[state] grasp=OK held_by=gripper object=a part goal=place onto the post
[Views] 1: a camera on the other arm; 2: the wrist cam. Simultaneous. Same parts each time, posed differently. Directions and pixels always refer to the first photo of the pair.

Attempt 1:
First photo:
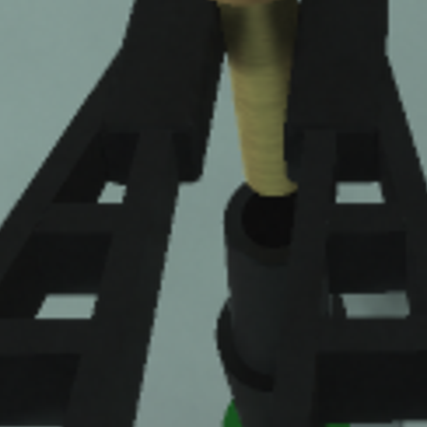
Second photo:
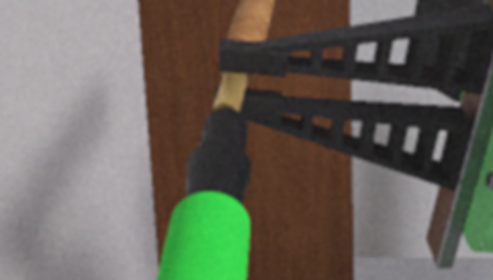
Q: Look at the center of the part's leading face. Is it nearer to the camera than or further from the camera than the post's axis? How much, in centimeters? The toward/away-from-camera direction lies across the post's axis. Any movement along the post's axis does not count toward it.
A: 0.12 cm nearer
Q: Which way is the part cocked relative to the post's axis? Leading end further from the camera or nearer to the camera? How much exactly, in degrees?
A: 3° further

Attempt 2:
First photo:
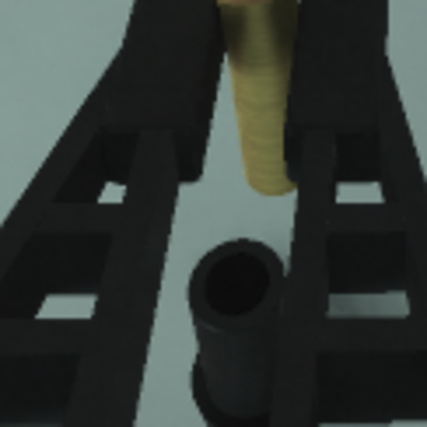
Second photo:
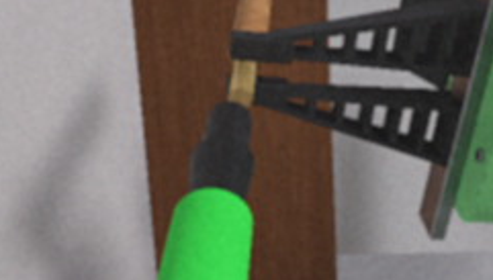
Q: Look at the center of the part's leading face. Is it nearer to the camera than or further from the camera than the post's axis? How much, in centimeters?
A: 0.29 cm further
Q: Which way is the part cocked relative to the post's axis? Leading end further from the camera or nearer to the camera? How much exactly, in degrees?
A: 0°

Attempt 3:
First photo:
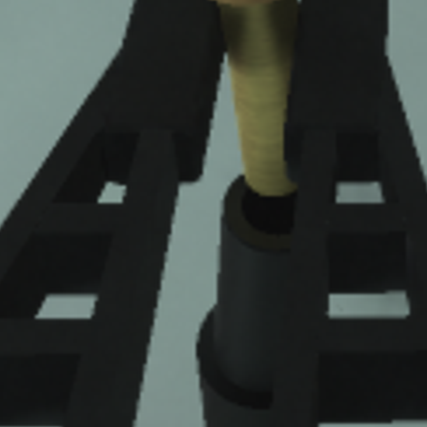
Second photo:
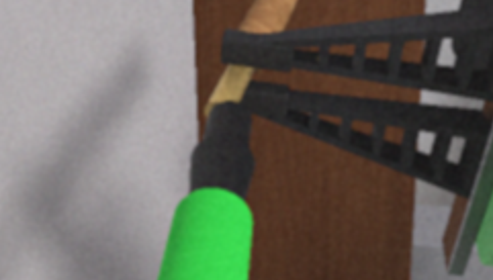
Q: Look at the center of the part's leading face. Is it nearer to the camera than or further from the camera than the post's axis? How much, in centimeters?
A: 0.36 cm nearer
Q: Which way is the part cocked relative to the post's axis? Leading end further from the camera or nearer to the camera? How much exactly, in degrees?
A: 8° further

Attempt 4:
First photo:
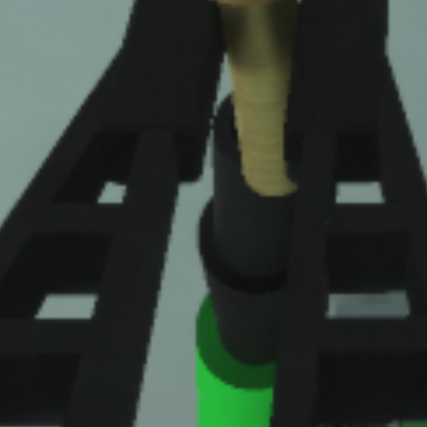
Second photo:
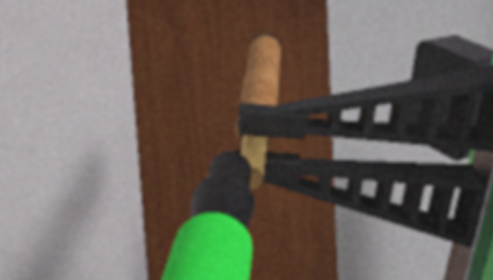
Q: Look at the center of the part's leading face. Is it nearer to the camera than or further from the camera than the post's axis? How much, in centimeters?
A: 0.55 cm further
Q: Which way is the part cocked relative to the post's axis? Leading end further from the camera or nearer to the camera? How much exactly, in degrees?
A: 2° nearer
